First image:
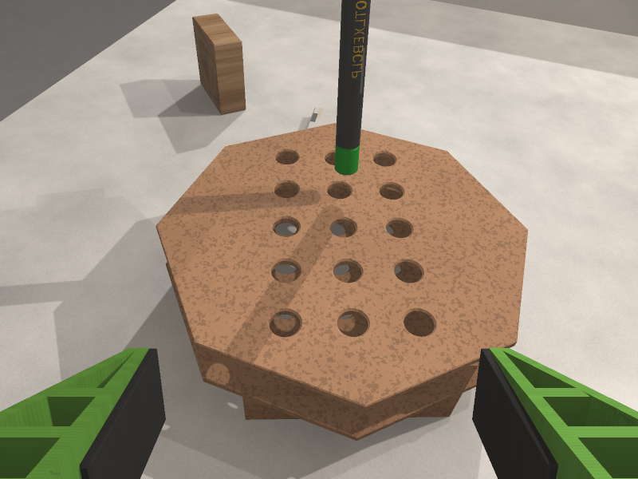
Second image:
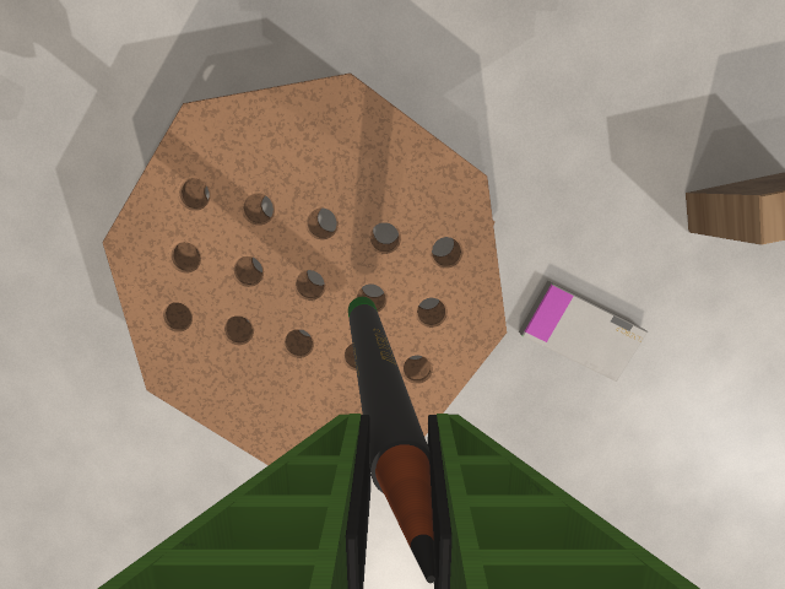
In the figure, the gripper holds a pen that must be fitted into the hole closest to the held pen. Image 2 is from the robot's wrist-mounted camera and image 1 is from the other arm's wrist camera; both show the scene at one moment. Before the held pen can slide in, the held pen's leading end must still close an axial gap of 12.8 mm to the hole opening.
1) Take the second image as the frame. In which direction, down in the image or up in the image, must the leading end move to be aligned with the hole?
Up
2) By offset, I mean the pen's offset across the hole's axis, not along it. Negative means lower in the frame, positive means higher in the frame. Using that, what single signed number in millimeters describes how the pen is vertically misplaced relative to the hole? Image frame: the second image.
-1 mm
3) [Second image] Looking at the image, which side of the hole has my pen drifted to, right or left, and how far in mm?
Left, 3 mm
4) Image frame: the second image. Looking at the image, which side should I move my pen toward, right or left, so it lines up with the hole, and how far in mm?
Right, 3 mm
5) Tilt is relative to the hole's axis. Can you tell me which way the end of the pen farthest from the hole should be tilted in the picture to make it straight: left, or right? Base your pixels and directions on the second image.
Left
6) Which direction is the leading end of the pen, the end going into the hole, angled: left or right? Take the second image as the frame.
left
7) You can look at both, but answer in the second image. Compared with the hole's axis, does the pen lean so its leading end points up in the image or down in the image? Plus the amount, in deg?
0 deg
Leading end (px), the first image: [346, 170]
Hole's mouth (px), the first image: [339, 189]
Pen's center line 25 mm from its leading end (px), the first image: [349, 115]
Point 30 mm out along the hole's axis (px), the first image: [345, 133]
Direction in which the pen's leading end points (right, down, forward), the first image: [-0.02, 0.78, 0.63]
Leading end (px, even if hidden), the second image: [361, 309]
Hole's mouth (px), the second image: [370, 298]
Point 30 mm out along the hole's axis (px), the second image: [366, 318]
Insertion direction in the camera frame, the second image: [0.00, -0.23, 0.97]
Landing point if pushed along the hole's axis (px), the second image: [364, 301]
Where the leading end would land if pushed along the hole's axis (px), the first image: [343, 193]
